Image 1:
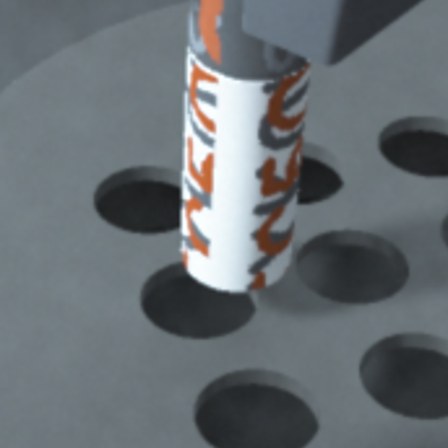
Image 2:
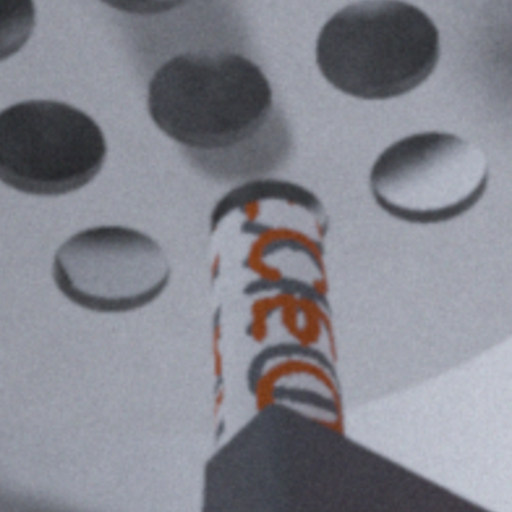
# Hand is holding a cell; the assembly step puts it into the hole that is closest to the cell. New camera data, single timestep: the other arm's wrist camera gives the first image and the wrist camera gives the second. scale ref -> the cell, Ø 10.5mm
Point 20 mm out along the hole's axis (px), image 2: (267, 394)
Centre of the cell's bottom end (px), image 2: (267, 240)
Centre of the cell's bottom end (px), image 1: (236, 255)
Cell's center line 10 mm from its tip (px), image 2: (272, 323)
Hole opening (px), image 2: (268, 224)
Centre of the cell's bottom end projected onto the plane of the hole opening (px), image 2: (267, 197)
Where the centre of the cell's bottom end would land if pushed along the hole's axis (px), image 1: (233, 298)
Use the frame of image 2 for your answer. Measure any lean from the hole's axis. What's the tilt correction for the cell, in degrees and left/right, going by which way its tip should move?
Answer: 3° right
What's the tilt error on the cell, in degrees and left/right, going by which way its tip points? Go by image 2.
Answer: 3° left
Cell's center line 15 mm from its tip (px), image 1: (244, 135)
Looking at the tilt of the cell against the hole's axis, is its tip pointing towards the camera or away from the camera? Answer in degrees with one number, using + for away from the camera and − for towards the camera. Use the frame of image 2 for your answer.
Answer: 1
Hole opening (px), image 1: (198, 298)
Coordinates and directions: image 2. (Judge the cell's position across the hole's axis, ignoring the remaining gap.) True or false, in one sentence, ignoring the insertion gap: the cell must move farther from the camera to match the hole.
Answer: True, it must move farther from the camera.
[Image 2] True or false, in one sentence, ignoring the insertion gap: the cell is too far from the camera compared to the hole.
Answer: False, it is not too far from the camera.
